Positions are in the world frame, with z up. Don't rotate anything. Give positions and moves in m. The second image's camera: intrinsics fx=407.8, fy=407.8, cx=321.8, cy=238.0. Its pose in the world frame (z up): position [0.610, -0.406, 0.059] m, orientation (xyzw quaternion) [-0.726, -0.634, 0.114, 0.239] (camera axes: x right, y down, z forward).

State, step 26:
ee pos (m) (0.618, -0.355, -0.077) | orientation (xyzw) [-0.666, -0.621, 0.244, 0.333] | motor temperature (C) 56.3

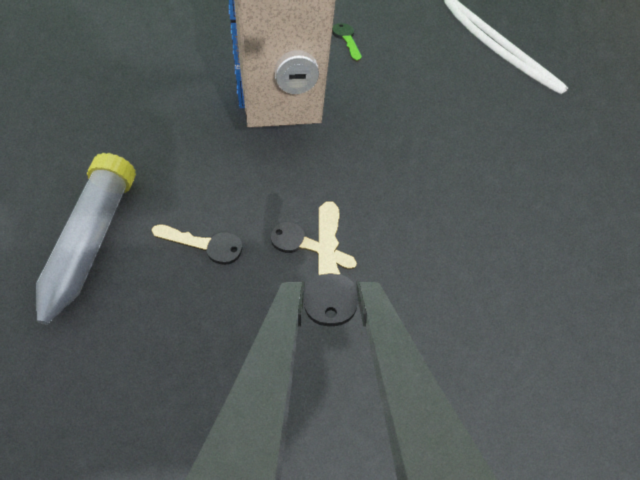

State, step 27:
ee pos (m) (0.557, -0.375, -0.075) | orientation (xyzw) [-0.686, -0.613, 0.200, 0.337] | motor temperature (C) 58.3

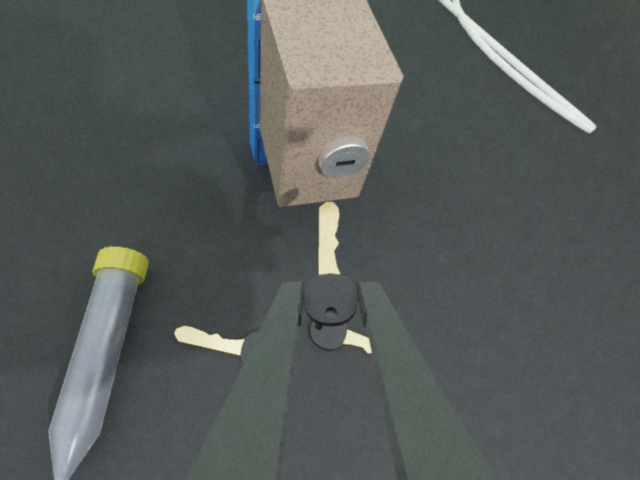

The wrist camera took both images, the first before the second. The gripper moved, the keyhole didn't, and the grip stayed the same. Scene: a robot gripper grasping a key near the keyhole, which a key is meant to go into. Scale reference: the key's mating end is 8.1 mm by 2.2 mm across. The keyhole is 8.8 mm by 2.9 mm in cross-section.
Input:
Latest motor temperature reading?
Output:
58.3 C

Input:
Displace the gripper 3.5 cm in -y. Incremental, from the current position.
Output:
(0.000, -0.035, 0.000)

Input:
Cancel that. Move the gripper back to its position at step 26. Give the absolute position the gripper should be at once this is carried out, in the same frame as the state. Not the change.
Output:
(0.618, -0.355, -0.077)
